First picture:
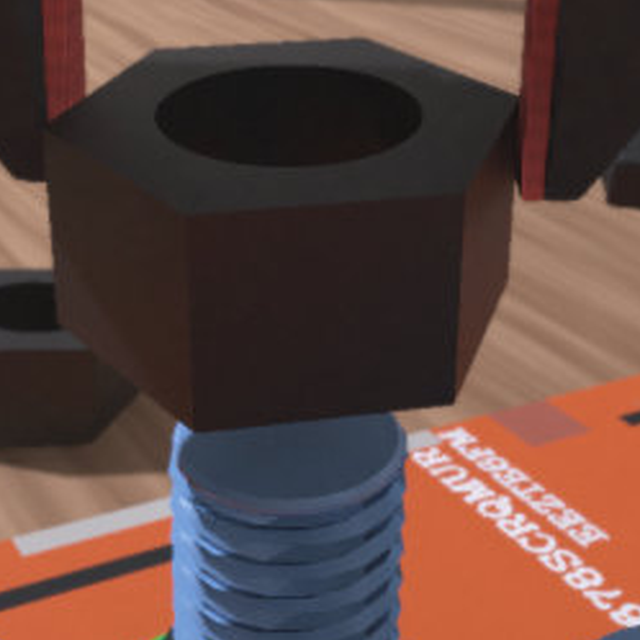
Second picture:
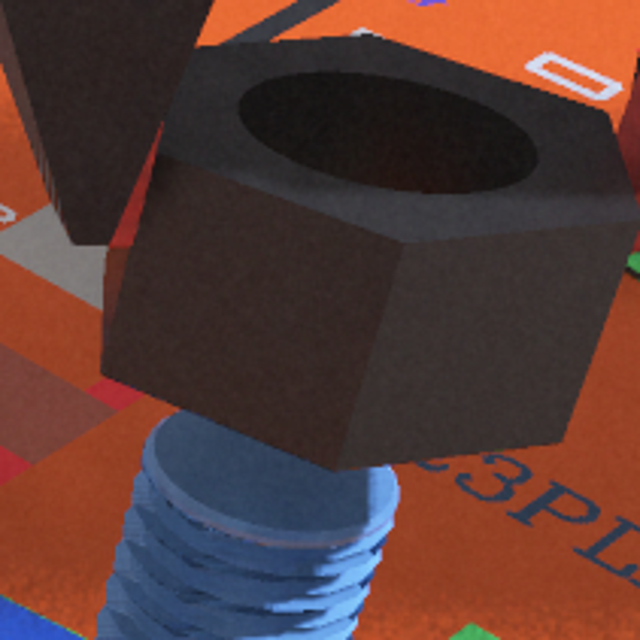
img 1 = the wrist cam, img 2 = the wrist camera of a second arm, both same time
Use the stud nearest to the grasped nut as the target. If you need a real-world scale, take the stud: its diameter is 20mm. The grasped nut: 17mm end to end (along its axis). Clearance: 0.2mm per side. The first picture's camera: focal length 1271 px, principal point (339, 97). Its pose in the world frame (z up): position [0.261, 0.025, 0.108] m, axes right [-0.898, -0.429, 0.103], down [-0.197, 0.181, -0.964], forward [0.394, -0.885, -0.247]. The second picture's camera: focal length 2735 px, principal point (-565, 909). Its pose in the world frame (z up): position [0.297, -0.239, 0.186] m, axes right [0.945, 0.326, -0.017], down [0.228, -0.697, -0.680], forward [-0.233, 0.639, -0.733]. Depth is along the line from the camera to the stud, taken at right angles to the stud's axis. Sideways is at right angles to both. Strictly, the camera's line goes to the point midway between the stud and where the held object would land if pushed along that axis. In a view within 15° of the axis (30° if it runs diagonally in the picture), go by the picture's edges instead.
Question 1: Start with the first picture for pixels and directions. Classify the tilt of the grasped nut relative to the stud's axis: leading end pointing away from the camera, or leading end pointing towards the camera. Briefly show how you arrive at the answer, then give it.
If it were straight, the grasped nut would be seen about 62° from end-on
It's seen about 59° from end-on
Its back end leans 62 - 59 = 3° towards the camera, so its leading end points away from the camera
=> Away
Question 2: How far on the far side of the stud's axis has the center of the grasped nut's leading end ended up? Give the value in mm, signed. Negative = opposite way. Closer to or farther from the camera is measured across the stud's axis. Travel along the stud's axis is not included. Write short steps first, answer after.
The first picture: leading end at (290, 304), stud at (289, 432)
The second picture: leading end at (321, 351), stud at (273, 463)
Let g be the gap along the axis, d the offset away from the first picture's camera, and s the offset to the right in the first picture
s ≈ 0.0 mm
In the first picture it looks 10.0 mm out along the axis: 0.84 g + 0.55 d = 10.0
In the second picture it looks 8.6 mm out along the axis: 0.86 g - 0.44 d - 0.26 s = 8.6
Solving: g = 10.8 mm, d = 1.6 mm
=> +1.6
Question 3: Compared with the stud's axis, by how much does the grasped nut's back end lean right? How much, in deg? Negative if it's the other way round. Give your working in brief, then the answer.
Leading end at (290, 304)
10 mm back along its center line: (289, 193)
If it were straight, that would be at (291, 190)
The difference has a component of 1.8 px left
At about 12.73 px/mm, that's 1.8 / 12.73 = 0.1 mm
Its back end leans asin(0.1 / 10) = 1° that way, so its leading end points right
=> -1
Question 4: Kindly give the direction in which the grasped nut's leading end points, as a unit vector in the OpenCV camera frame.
[-0.01, 0.93, 0.37]
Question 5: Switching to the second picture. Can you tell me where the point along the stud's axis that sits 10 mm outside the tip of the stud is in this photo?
(308, 349)
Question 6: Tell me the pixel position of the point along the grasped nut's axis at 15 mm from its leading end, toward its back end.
(378, 157)
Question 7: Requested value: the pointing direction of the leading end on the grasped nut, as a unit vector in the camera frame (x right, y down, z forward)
[-0.06, 0.77, 0.63]
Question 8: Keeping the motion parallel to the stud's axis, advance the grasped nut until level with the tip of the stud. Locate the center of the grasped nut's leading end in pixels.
(282, 476)
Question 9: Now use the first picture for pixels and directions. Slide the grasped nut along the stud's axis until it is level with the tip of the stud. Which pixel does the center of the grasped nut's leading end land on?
(289, 420)
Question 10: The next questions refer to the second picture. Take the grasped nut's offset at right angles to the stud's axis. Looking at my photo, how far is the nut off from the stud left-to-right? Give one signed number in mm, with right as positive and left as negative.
+0.9 mm
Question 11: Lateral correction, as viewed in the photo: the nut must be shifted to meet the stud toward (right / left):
Left
